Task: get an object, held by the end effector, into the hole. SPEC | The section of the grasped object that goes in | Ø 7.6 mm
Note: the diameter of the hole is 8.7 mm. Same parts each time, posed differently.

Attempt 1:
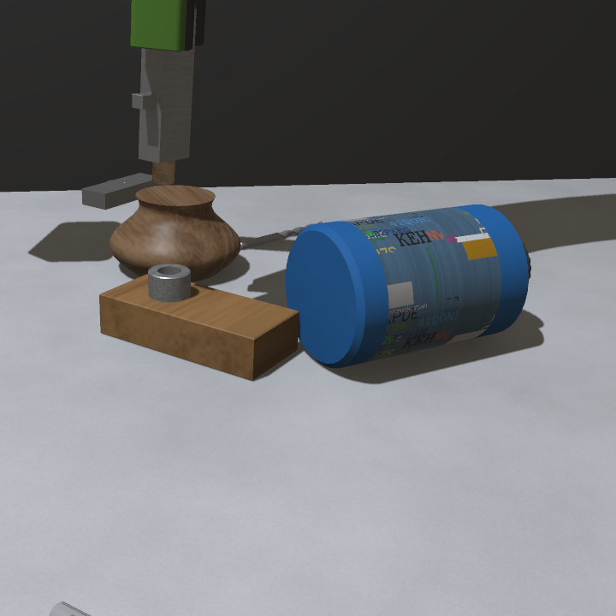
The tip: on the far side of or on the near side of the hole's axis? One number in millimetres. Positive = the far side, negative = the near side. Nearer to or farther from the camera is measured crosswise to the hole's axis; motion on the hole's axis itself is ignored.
-3.2
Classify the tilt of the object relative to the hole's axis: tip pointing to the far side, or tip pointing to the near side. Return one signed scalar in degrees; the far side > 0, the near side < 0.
-1.3
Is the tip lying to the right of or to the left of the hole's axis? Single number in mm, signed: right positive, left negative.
-2.0
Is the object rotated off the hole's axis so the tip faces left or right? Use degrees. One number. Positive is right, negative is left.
-2.7
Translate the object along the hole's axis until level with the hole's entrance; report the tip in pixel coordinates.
(163, 273)
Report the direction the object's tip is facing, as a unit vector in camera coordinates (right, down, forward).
[-0.10, 0.93, 0.35]

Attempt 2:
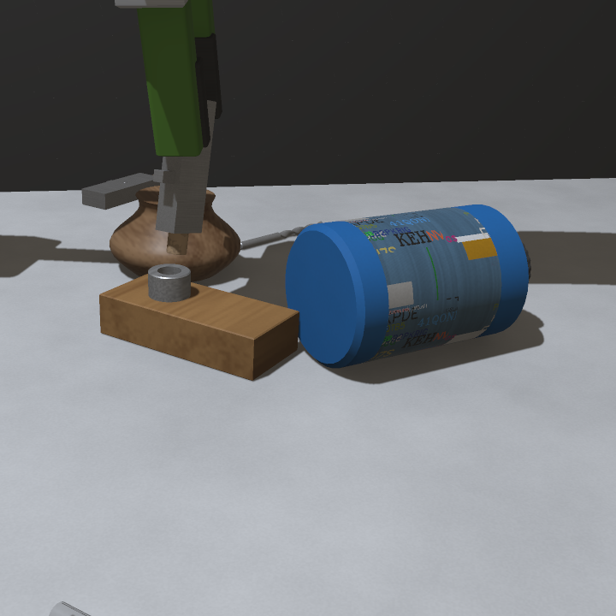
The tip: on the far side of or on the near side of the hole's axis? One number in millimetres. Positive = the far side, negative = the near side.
13.0
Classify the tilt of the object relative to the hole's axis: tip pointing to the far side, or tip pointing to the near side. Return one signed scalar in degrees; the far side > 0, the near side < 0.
-11.3
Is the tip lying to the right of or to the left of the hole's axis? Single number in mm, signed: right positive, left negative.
2.6
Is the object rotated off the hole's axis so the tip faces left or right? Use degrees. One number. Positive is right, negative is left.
-6.3
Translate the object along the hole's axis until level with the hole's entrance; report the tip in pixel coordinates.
(176, 258)
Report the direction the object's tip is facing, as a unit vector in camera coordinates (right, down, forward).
[-0.13, 0.98, 0.17]

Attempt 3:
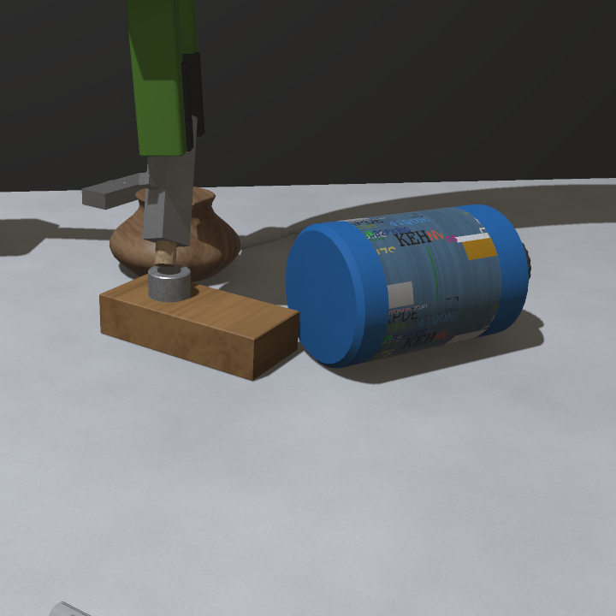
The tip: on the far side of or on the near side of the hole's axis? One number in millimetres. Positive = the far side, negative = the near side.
0.3
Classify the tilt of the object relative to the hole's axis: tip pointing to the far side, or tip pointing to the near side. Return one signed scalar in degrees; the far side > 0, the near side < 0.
-28.7
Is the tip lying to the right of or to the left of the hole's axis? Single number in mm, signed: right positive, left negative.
-1.6
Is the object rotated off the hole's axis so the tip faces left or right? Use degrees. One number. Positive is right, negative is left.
-3.9
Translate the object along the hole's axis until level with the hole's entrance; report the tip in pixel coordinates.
(165, 270)
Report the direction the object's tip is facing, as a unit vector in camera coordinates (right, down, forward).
[-0.04, 0.99, -0.12]

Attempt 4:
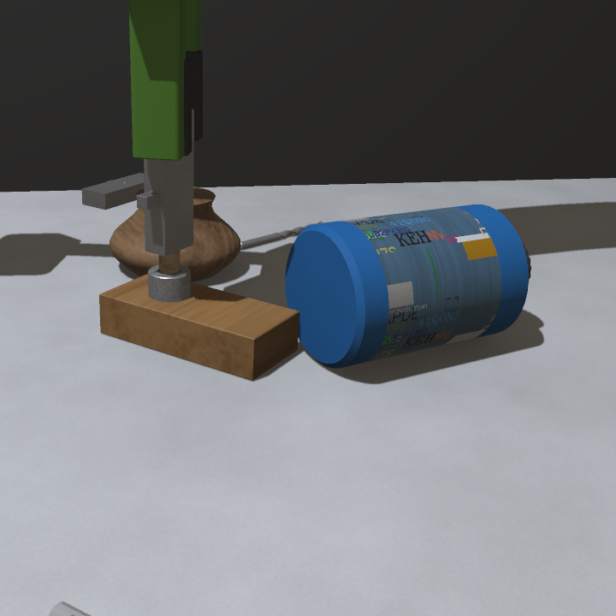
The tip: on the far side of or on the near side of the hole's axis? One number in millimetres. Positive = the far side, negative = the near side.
0.3
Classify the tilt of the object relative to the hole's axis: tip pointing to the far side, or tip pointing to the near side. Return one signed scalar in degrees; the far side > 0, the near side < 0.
0.0
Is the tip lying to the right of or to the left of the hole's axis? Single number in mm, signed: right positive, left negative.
0.1
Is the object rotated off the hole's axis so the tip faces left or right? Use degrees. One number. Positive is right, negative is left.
-0.1
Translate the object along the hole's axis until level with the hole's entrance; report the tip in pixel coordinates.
(169, 270)
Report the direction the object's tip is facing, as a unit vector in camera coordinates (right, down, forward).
[-0.06, 0.92, 0.38]

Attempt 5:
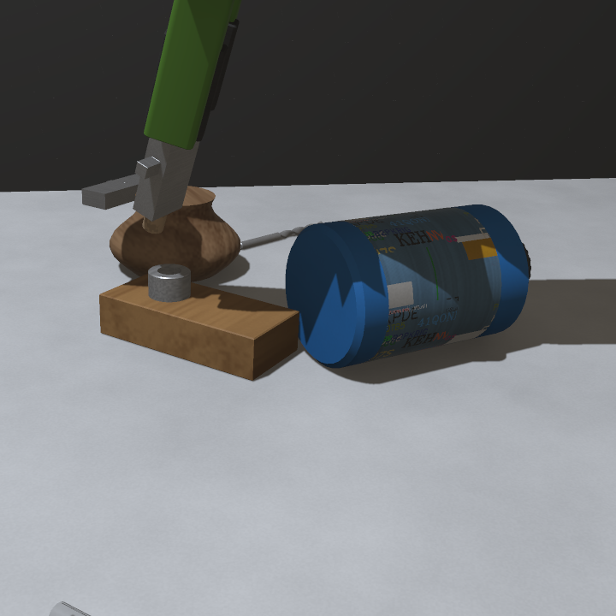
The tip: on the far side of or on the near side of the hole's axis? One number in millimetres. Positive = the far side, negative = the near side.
1.0
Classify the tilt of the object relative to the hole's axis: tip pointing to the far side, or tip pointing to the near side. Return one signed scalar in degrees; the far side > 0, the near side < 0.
16.1
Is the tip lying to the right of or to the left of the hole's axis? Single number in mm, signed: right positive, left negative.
-5.8
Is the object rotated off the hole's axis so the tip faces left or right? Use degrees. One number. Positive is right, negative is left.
-12.5
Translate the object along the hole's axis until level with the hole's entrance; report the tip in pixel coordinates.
(153, 269)
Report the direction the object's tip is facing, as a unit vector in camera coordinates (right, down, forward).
[-0.31, 0.77, 0.56]

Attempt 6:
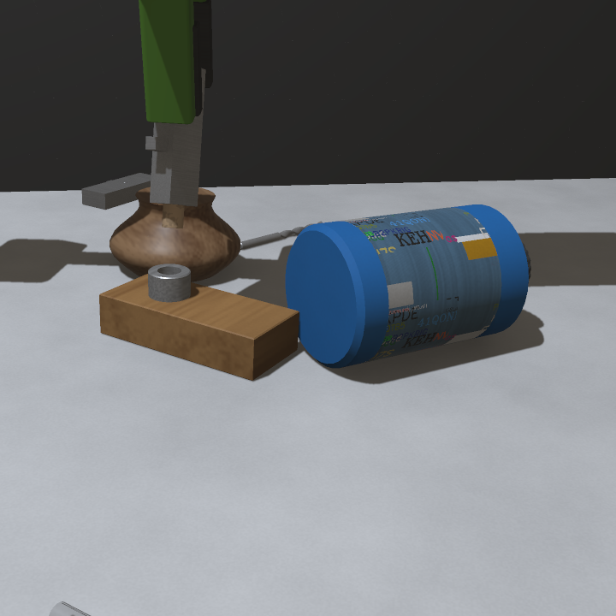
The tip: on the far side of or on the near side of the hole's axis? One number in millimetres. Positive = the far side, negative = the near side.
2.4
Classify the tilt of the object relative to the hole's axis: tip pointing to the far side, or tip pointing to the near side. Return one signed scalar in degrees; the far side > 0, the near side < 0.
-17.0
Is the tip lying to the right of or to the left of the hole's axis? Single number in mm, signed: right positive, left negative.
1.2
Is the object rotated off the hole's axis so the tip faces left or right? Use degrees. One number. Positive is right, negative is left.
-3.6
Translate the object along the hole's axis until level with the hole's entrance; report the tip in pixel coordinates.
(172, 268)
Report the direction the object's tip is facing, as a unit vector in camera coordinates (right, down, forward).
[-0.07, 0.99, 0.08]
